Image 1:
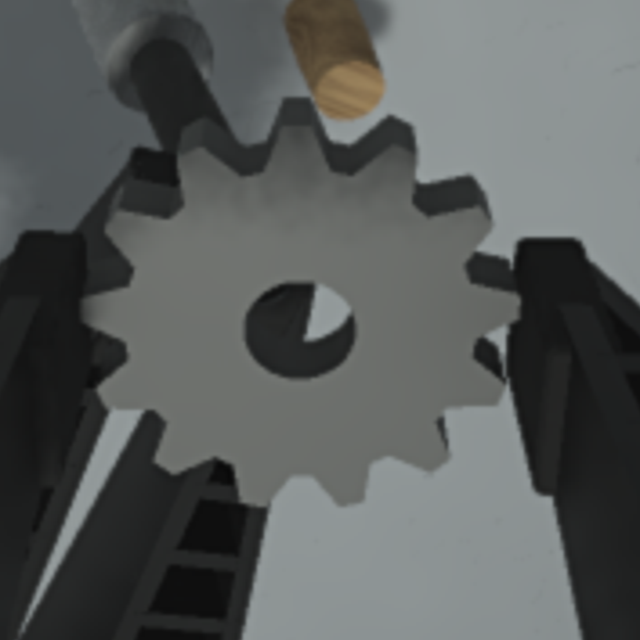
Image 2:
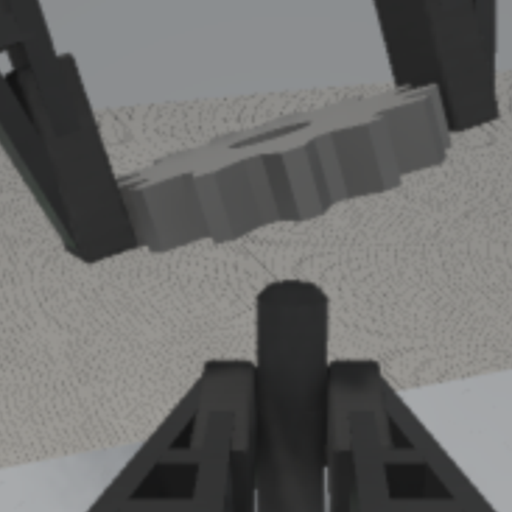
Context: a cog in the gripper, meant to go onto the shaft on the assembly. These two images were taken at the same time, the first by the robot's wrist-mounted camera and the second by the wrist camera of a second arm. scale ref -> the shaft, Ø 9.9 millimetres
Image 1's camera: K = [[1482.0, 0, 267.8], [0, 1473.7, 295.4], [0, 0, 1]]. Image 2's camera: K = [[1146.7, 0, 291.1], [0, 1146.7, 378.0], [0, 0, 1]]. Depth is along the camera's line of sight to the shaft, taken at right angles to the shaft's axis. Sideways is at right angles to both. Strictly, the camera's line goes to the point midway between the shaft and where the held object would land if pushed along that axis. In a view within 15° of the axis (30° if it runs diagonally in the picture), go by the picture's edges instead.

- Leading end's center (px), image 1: (300, 294)
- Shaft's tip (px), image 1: (264, 278)
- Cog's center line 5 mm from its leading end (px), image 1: (299, 316)
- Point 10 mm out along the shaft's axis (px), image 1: (287, 323)
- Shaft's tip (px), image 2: (292, 285)
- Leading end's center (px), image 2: (287, 195)
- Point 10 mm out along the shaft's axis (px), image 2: (292, 210)
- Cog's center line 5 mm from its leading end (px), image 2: (277, 159)
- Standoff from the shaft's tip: 11.4 mm
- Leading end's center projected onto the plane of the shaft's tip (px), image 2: (287, 277)
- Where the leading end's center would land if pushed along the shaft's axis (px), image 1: (273, 243)

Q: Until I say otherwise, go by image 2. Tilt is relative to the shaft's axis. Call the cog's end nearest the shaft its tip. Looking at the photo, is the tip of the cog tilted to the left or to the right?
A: To the right.

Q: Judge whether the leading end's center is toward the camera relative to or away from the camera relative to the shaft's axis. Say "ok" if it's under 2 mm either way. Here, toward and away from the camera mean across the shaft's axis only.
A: Away
